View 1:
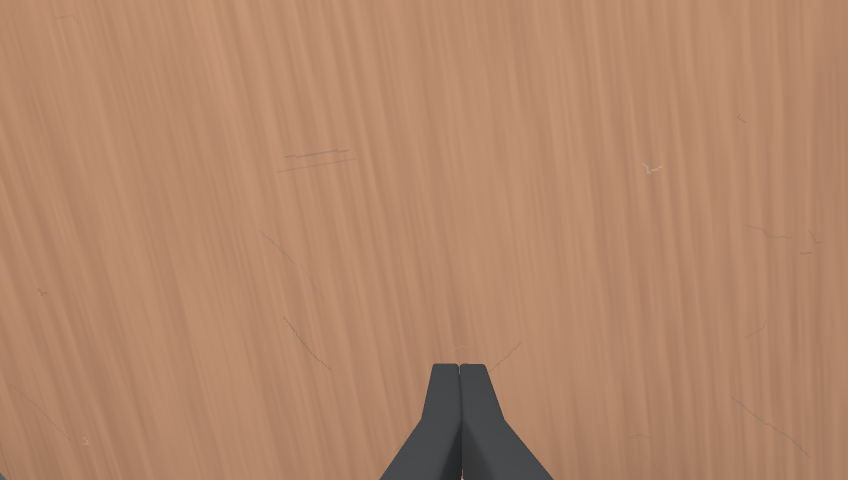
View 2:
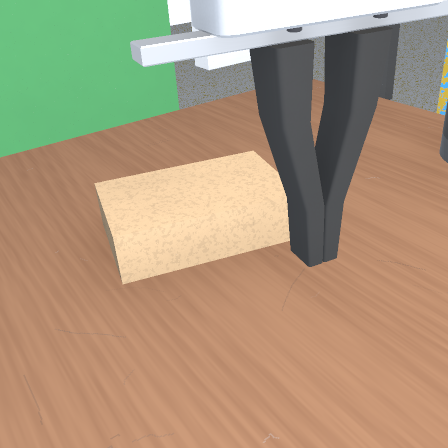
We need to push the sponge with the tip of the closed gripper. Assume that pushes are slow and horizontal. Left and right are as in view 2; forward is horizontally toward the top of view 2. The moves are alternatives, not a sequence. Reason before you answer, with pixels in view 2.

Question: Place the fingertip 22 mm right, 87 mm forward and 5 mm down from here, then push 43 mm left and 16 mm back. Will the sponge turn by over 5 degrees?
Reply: Center of mass: [195, 210]
Path: [328, 176] to [257, 192]
Looking along the push, its line passes 1 mm right of the center of mass.
That leaves almost no lever to turn it.
Answer: No.

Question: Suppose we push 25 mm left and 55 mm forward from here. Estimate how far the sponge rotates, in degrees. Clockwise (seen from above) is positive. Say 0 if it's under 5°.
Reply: Center of mass: [195, 210]
Path: [313, 253] to [250, 198]
Looking along the push, its line passes 27 mm right of the center of mass.
Pushing on the right turns it counterclockwise.
Answer: -19

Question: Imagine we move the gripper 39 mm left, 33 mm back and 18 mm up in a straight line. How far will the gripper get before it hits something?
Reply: Path of the gripper's tip: [313, 253] to [221, 269]
Height above the table: 20 mm to 38 mm
Nothing is in the way.
Answer: All the way

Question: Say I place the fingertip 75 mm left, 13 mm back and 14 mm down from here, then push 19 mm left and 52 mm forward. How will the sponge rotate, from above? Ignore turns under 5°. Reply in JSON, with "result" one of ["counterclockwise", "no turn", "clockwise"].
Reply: Center of mass: [195, 210]
Path: [147, 304] to [124, 243]
Looking along the push, its line passes 42 mm left of the center of mass.
Pushing on the left turns it clockwise.
Answer: {"result": "clockwise"}

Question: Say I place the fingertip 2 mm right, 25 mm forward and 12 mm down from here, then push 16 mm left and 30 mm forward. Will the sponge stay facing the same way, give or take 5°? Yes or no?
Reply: Center of mass: [195, 210]
Path: [308, 245] to [271, 217]
Looking along the push, its line passes 35 mm right of the center of mass.
Pushing on the right turns it counterclockwise.
Answer: No
